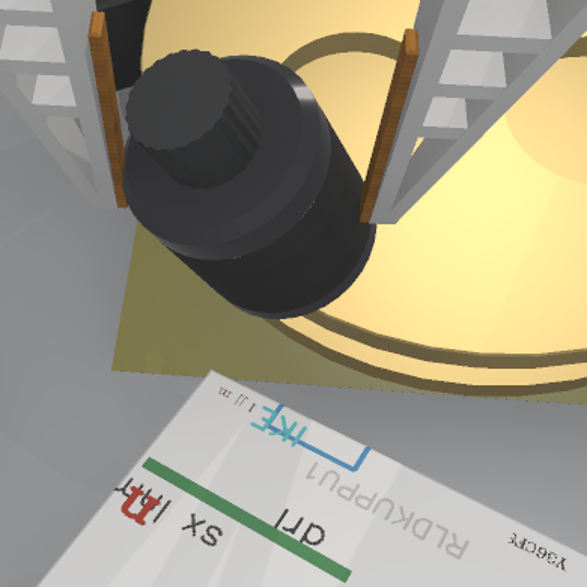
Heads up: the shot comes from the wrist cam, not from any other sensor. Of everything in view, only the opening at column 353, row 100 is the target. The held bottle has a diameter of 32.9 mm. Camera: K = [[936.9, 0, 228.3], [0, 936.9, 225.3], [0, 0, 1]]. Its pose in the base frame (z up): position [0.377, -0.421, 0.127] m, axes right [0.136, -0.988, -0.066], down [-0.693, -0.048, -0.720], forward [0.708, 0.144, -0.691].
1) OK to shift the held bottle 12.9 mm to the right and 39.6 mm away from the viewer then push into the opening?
Not yet. Tilt the held bottle's back end 17 deg to the right and 2 deg away from the viewer, pivoting on its leading end. Then make that move, and push it straight in.
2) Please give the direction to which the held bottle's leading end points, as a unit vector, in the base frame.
[0.35, -0.28, -0.89]
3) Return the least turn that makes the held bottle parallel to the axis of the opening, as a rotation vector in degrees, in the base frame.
[15, 4, 5]
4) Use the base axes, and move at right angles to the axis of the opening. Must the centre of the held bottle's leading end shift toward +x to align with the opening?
Yes
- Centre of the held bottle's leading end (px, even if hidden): [291, 237]
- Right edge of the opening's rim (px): [442, 97]
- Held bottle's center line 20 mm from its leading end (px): [251, 189]
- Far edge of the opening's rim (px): [350, 32]
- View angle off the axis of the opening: 36 deg
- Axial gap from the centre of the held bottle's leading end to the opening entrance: 13.5 mm
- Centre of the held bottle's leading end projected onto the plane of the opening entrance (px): [294, 269]
